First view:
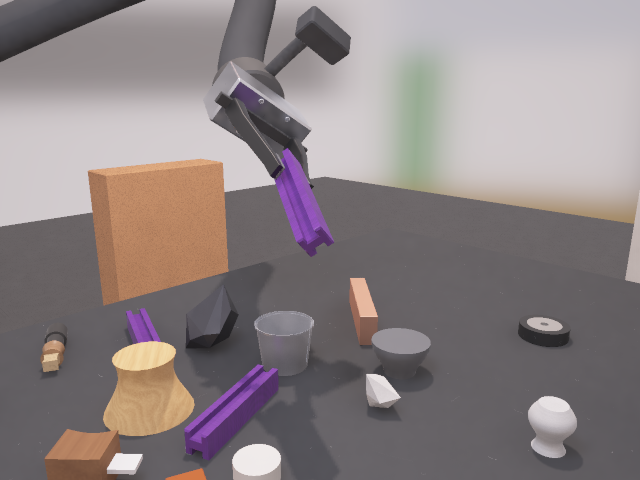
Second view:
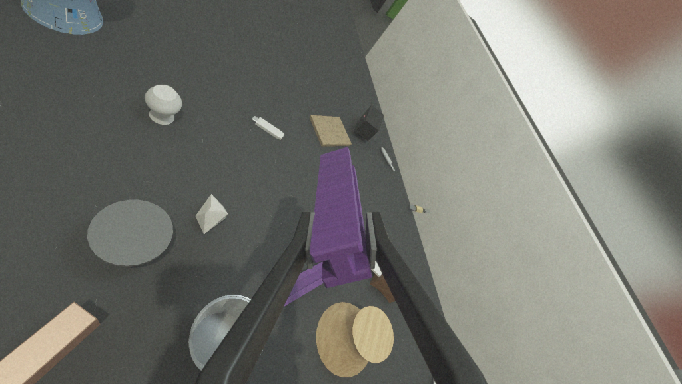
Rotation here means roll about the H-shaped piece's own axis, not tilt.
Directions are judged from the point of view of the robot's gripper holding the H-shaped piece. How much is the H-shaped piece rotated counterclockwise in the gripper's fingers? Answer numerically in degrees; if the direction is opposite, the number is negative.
17
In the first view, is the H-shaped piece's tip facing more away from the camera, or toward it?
toward
